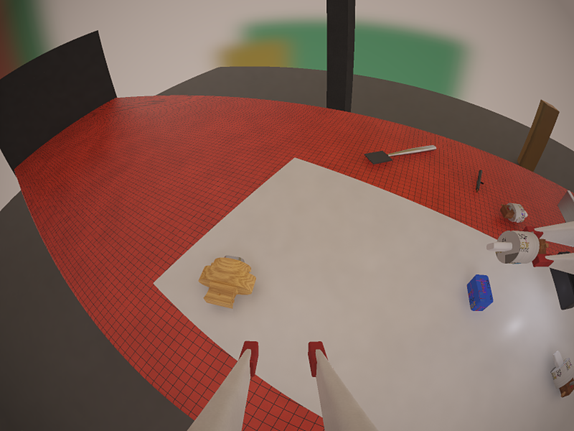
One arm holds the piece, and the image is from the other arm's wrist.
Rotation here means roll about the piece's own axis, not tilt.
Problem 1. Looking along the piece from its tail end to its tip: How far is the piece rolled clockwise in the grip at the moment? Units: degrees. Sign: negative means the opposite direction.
-27
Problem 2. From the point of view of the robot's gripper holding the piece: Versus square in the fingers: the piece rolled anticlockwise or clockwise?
Anticlockwise
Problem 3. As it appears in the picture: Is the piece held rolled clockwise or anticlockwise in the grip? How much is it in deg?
Clockwise, 27 degrees
